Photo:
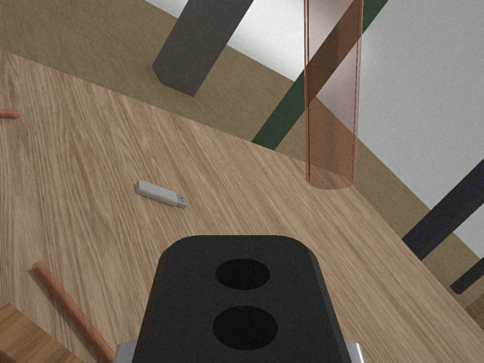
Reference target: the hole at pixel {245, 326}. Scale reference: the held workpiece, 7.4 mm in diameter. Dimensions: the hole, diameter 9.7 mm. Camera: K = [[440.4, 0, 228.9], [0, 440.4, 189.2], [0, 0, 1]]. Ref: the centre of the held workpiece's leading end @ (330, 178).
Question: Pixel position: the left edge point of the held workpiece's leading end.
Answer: (305, 179)

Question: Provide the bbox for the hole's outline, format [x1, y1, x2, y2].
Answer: [212, 305, 277, 350]

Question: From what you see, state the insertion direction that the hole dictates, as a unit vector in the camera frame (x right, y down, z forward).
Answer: [0.00, 0.92, 0.40]

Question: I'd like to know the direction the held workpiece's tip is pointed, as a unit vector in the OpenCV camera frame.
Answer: [0.09, 0.89, 0.44]

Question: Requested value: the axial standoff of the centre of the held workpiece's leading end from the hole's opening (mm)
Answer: 19.5 mm

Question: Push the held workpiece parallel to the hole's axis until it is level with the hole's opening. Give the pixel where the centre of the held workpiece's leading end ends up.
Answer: (319, 284)

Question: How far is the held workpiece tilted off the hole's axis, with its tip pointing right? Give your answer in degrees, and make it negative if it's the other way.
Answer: 4.5

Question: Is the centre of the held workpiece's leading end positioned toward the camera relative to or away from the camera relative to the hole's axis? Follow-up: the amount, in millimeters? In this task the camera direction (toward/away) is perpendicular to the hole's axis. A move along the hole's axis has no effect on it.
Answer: Away, 12.3 mm

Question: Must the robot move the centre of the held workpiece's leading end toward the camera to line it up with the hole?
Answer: Yes

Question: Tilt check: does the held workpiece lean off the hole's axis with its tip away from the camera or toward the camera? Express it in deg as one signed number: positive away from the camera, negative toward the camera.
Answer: 3.1

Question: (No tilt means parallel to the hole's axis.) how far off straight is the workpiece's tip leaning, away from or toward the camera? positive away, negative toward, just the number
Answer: +3.1°
